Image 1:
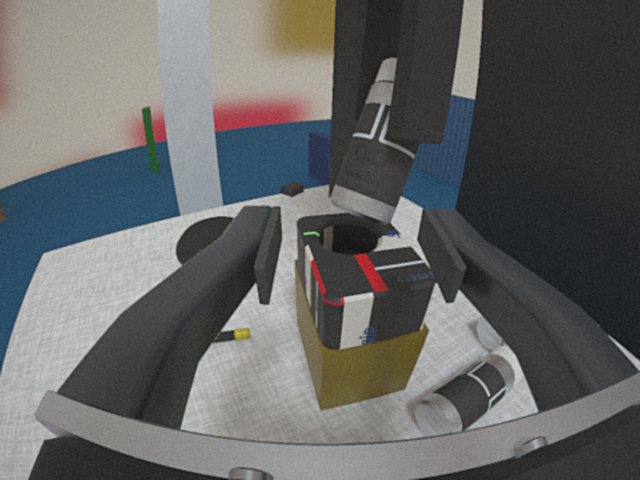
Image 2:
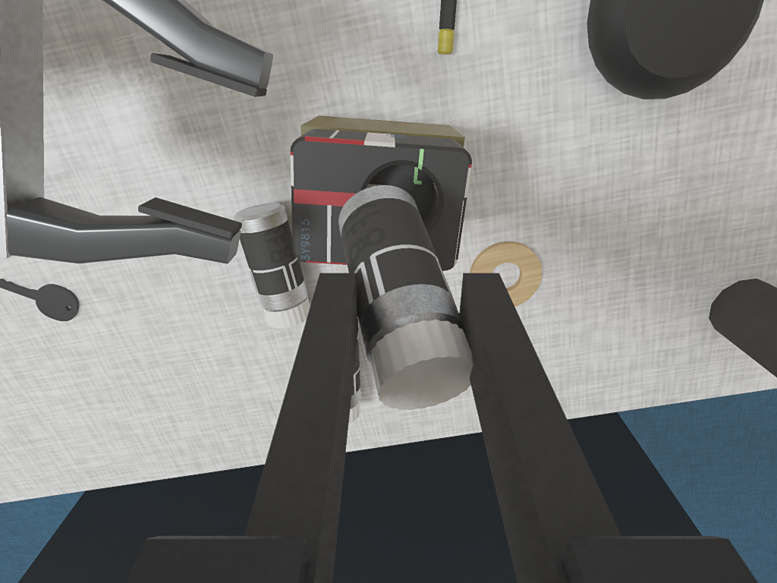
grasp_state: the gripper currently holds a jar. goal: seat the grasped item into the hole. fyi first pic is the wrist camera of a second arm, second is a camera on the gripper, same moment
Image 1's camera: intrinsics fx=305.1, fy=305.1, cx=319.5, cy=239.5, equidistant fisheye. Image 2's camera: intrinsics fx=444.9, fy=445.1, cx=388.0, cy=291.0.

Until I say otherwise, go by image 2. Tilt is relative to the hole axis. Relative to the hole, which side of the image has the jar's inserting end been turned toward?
Left

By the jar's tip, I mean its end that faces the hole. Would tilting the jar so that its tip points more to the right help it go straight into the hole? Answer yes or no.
yes

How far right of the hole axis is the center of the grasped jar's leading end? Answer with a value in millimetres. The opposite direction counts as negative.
-9.7

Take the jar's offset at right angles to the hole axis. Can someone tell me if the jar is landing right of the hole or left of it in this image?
It's landing left of it.
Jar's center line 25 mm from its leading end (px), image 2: (391, 261)
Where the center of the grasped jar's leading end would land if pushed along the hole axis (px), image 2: (378, 204)
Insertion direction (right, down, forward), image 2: [0.00, -0.43, 0.90]
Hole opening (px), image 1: (348, 235)
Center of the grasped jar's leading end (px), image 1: (358, 214)
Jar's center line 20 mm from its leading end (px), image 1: (373, 174)
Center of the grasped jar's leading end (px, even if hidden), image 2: (377, 215)
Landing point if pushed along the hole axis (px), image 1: (356, 245)
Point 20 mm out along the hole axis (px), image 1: (351, 200)

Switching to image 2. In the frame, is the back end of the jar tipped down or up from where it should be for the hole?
down

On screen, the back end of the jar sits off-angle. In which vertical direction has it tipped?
Down
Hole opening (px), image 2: (401, 203)
